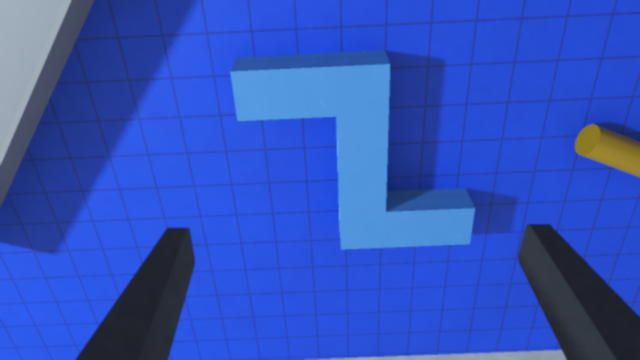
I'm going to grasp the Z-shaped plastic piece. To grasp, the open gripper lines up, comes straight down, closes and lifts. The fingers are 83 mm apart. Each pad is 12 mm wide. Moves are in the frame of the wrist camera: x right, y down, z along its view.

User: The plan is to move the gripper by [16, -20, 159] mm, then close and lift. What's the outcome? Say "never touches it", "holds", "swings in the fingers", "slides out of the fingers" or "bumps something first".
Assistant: never touches it

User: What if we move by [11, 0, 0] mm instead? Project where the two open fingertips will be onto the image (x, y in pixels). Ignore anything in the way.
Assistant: [234, 243] and [563, 240]

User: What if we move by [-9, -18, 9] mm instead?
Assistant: [168, 173] and [476, 171]

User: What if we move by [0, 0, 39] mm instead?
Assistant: [222, 228] and [474, 226]

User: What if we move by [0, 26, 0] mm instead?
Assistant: [192, 346] and [521, 342]
